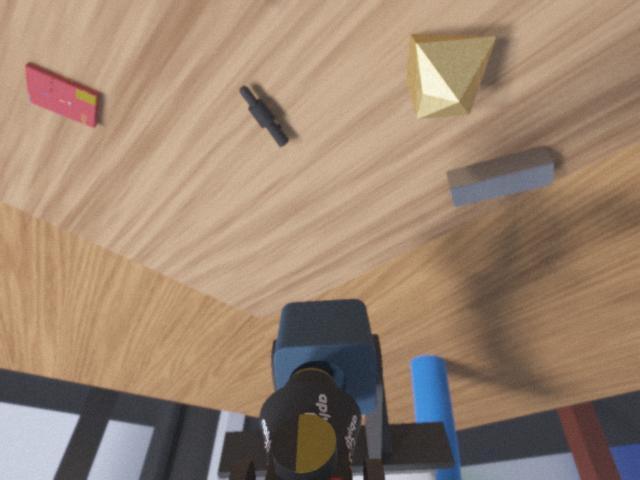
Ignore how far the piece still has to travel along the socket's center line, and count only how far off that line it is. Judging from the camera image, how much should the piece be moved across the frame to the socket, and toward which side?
2 mm toward the right
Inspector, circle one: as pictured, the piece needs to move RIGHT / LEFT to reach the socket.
Right
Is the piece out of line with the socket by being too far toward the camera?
Yes
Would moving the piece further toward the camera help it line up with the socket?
No
